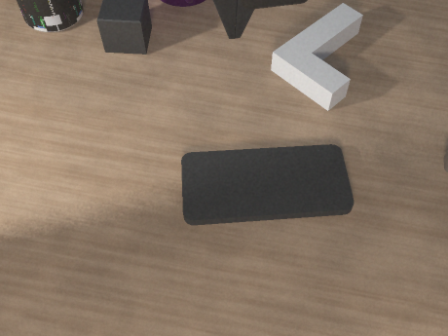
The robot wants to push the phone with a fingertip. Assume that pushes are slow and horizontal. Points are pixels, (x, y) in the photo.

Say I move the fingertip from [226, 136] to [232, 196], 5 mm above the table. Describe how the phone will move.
It slides, and turns counterclockwise by about 30° (seen from above).
